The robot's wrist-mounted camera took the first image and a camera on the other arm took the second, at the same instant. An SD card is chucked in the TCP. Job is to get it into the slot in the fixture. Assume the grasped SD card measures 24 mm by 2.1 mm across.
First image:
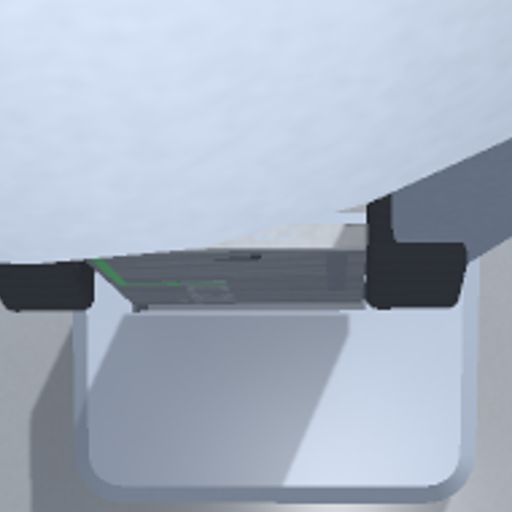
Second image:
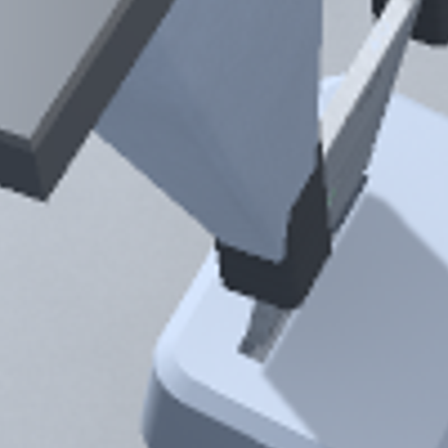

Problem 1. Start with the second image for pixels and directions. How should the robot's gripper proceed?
It's lined up and straight, so slide it straight in.
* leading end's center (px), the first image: (246, 293)
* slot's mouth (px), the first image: (248, 296)
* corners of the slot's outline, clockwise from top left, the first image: (131, 283), (365, 281), (365, 310), (132, 311)
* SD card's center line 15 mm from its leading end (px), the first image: (235, 270)
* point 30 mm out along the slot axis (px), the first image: (226, 247)
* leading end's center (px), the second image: (307, 251)
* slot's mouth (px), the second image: (304, 262)
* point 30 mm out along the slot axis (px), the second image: (353, 98)
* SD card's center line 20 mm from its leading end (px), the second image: (339, 144)
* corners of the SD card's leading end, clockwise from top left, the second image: (349, 157), (368, 166), (263, 348), (244, 339)
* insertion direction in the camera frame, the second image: [-0.04, 0.50, 0.87]
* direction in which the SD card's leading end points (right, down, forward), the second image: [-0.04, 0.50, 0.87]
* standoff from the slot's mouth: 2.3 mm
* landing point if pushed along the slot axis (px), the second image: (304, 262)
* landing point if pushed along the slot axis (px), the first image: (247, 296)
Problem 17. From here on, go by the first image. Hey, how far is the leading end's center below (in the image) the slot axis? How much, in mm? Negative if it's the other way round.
0.0
